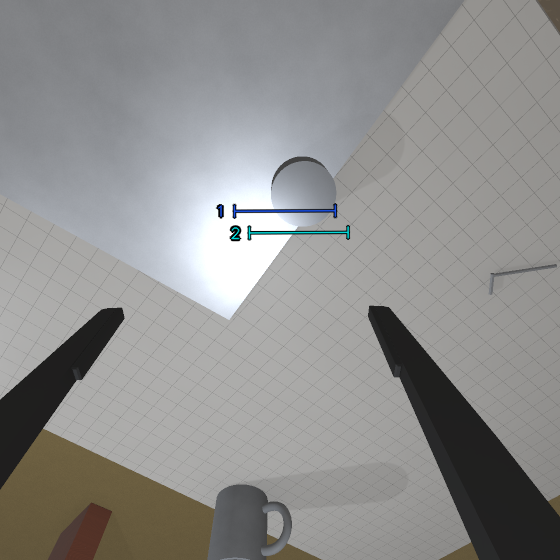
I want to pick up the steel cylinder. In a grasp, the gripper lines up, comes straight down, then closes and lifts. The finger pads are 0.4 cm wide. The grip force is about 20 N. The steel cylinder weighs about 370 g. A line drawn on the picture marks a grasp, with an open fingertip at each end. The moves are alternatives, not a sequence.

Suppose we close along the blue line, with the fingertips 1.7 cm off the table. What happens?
It slips out as the fingers close.

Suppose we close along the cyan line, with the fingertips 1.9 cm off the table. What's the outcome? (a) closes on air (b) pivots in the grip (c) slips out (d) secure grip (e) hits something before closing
a
